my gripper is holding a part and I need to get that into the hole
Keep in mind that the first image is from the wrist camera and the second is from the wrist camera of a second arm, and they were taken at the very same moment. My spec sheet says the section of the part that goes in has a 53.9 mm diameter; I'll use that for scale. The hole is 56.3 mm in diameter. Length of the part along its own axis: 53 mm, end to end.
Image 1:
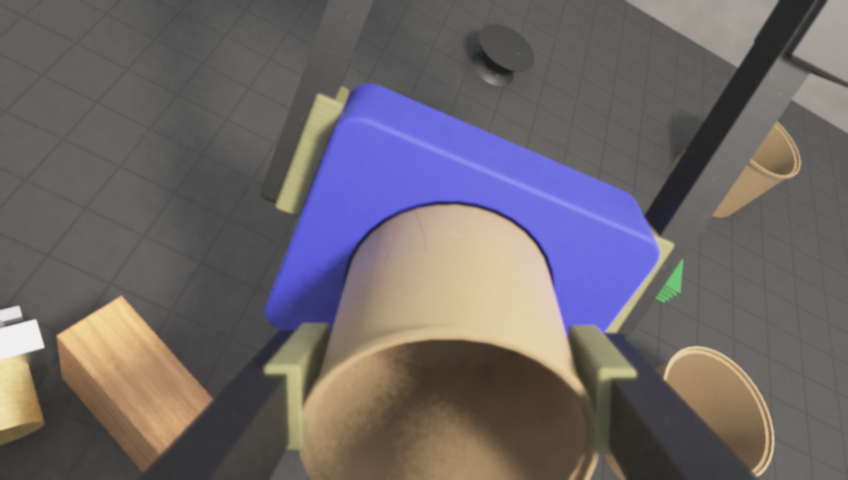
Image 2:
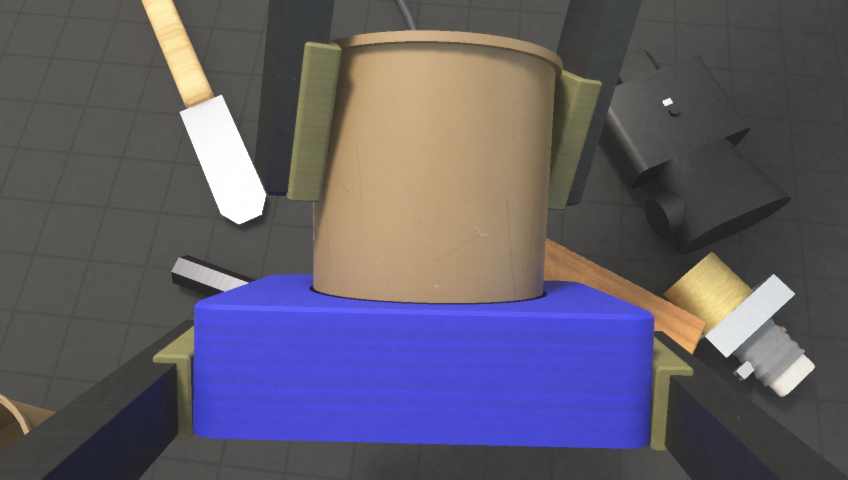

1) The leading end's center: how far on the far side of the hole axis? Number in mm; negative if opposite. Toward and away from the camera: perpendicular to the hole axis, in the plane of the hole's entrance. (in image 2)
0.0

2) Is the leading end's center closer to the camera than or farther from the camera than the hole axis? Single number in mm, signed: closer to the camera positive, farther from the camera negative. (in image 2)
0.0
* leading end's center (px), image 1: (448, 293)
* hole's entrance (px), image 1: (448, 293)
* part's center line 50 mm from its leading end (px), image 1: (447, 440)
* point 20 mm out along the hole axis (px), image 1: (447, 342)
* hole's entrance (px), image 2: (428, 289)
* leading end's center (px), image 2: (428, 288)
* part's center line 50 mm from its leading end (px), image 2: (433, 77)
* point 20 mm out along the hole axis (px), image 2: (430, 205)
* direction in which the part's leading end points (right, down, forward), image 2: [-0.02, 1.00, 0.03]
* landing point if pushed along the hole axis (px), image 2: (428, 289)
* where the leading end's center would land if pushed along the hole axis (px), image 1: (448, 293)

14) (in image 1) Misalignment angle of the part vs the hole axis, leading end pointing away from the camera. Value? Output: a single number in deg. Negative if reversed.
0
